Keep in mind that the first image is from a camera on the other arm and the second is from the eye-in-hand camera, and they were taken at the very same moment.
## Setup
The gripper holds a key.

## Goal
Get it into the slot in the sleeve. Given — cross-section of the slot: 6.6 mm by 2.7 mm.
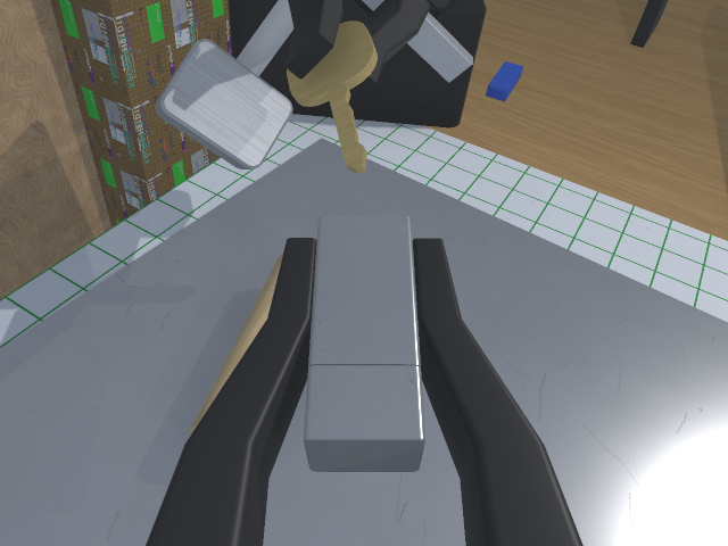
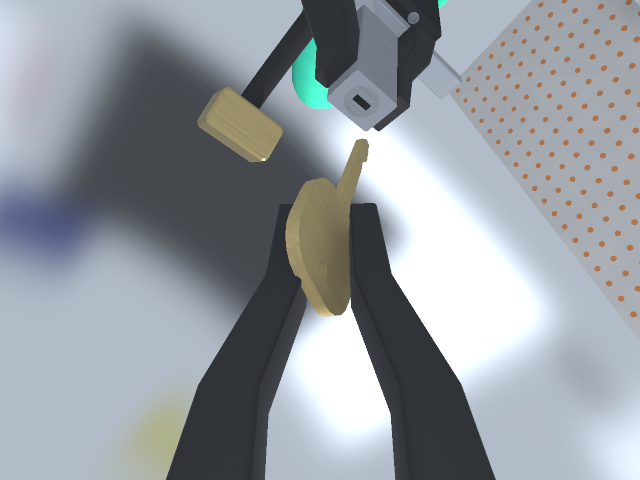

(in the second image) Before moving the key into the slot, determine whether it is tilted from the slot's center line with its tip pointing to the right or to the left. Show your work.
Tip at (364, 142)
50 mm back along its center line: (323, 254)
If it were straight, that would be at (355, 277)
The difference has a component of 33.2 px to the left
At about 4.4 px/mm, that's 33.2 / 4.4 = 7.5 mm
Its tail end leans asin(7.5 / 50) = 9° that way, so its tip points to the right
Answer: Right
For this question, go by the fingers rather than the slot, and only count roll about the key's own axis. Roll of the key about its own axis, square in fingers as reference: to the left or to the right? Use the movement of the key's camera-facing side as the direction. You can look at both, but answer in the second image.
Left
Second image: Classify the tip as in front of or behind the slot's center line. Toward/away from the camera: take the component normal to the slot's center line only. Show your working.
The second image: tip at (364, 142), slot at (361, 102)
The first image: tip at (360, 170), slot at (364, 240)
Let g be the gap along the axis, d the offset away from the second image's camera, and s the offset to the right in the second image
s ≈ 1.9 mm
In the second image it looks 11.4 mm out along the axis: 0.55 g + 0.83 d - 0.01 s = 11.4
In the first image it looks 17.6 mm out along the axis: 0.76 g + 0.49 d - 0.43 s = 17.6
Solving: g = 26.8 mm, d = -4.0 mm
Answer: In front
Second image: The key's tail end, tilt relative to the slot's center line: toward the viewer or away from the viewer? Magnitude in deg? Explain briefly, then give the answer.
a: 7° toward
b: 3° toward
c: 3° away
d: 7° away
Tip at (364, 142)
50 mm back along its center line: (323, 254)
If it were straight, that would be at (355, 277)
The difference has a component of 16.8 px toward the viewer
At about 2.73 px/mm, that's 16.8 / 2.73 = 6.2 mm
Its tail end leans asin(6.2 / 50) = 7° that way, so its tip points away from the viewer
Answer: a
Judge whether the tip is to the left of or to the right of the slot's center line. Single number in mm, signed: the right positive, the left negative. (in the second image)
1.9
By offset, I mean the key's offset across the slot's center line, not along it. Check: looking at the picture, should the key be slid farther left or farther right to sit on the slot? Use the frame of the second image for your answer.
Farther left
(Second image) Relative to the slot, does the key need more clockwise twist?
No.
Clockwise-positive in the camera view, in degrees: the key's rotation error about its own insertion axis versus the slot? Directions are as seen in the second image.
25°
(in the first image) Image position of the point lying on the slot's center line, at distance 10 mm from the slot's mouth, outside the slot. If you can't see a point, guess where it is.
(364, 206)
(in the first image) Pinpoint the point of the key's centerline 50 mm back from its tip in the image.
(328, 57)
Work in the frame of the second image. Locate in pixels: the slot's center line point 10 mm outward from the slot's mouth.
(360, 120)
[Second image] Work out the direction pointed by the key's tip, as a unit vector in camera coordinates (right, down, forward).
[0.25, -0.64, 0.73]
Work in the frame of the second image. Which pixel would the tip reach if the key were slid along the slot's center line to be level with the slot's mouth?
(368, 92)
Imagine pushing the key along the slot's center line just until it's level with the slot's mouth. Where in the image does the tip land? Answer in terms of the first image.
(359, 252)
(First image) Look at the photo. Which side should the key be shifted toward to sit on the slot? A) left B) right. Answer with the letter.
B
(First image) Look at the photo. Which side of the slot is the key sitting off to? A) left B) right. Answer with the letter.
A
